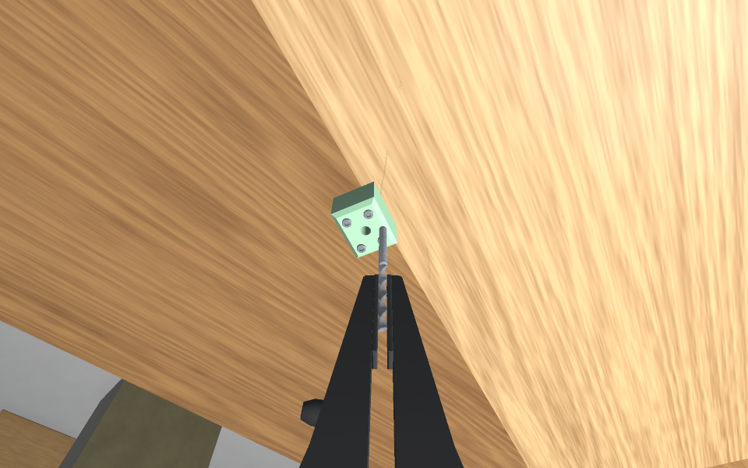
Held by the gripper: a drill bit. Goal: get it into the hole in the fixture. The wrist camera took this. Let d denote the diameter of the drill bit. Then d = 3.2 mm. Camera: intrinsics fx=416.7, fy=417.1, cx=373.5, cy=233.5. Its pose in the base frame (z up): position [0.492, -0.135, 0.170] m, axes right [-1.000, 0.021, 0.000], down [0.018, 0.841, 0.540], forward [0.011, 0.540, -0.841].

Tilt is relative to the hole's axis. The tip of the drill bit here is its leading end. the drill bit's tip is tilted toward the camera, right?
no
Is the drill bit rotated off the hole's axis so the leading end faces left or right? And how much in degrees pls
right, 1°
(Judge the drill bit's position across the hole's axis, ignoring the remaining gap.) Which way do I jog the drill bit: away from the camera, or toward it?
away
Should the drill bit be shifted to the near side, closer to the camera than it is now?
No
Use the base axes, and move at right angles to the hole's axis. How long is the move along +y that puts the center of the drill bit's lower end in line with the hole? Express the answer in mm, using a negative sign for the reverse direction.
3.4
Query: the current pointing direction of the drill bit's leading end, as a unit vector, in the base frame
[-0.02, 0.04, -1.00]
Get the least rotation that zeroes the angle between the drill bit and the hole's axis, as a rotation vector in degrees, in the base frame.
[-3, -1, 0]
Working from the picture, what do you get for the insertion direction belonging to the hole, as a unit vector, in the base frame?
[0.00, 0.00, -1.00]
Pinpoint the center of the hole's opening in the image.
[365, 231]
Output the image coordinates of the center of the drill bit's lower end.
[383, 229]
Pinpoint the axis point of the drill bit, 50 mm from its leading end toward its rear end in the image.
[382, 306]
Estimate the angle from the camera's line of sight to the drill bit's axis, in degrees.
29°
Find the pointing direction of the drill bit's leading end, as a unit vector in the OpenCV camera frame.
[0.02, -0.50, 0.86]
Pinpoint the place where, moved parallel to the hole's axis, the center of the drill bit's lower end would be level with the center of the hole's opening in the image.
[382, 224]
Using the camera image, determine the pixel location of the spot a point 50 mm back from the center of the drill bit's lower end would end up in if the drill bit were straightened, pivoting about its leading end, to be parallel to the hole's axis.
[385, 311]
